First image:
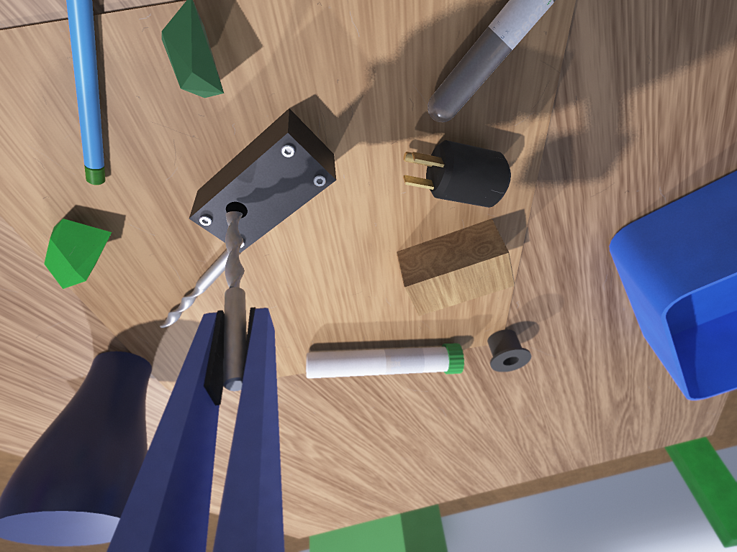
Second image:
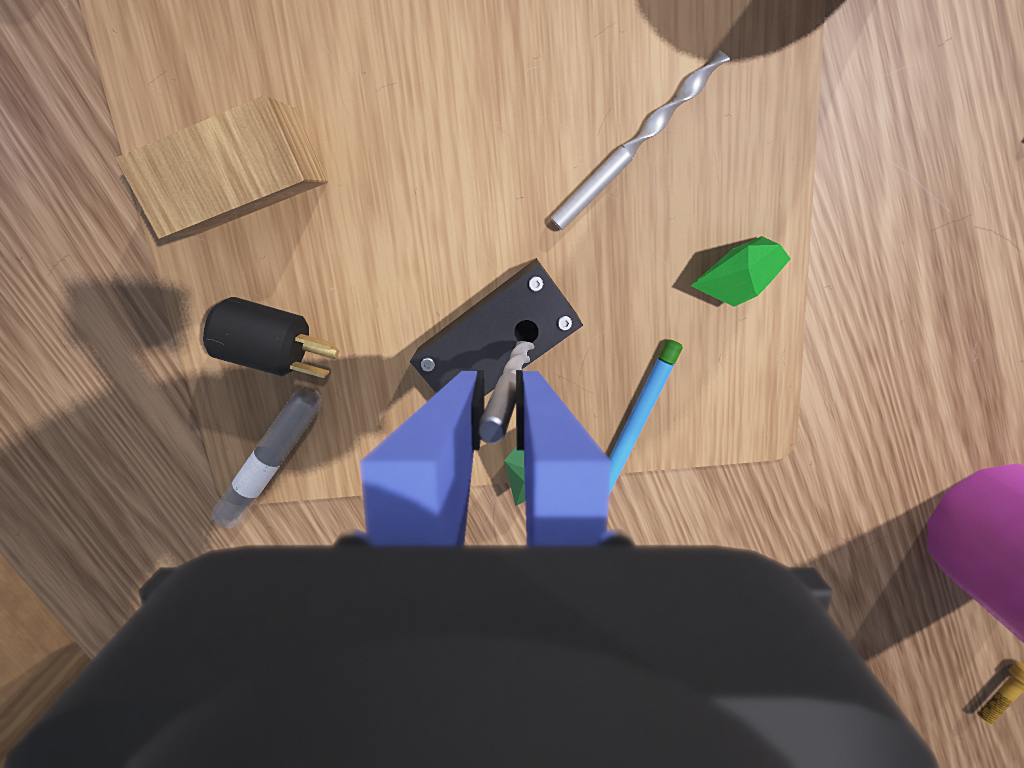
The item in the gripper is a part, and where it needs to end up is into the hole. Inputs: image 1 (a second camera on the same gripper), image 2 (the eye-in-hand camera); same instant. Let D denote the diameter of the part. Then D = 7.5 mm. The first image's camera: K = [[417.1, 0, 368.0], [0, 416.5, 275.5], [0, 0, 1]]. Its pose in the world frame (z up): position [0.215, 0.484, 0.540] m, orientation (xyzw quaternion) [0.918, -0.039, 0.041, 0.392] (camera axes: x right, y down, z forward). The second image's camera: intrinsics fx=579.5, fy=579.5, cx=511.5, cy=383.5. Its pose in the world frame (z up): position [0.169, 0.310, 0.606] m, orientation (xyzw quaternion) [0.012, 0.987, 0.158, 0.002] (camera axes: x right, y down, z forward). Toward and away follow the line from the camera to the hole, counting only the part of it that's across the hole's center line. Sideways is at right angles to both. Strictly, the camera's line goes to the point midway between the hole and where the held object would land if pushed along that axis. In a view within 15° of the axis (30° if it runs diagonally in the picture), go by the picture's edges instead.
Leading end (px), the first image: (234, 214)
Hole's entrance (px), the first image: (236, 210)
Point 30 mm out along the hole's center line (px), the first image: (228, 252)
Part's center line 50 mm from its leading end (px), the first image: (235, 293)
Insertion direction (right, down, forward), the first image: [-0.11, -0.72, 0.69]
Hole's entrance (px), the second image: (526, 332)
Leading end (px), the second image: (525, 345)
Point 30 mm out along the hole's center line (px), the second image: (528, 350)
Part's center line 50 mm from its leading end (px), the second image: (509, 383)
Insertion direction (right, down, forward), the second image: [0.00, -0.31, 0.95]
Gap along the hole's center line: 8.0 mm
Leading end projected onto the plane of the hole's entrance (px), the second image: (524, 340)
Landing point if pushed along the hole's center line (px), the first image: (236, 203)

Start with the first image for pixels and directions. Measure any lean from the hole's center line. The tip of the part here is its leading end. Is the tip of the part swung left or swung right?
It's swung left.

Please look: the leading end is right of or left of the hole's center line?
Left

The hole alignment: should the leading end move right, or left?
Right

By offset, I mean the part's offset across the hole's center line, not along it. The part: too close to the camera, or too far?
Too close

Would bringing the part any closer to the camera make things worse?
Yes

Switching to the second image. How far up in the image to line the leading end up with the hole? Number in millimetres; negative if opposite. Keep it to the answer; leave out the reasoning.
3.7

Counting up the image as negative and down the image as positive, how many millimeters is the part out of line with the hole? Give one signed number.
+3.7 mm
